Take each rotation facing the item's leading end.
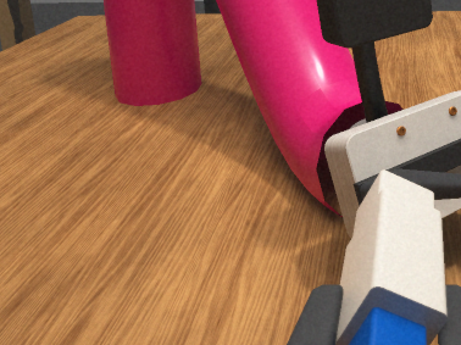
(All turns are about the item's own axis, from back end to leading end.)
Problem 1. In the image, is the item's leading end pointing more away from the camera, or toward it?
away
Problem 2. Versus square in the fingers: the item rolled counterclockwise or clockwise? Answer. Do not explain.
counterclockwise
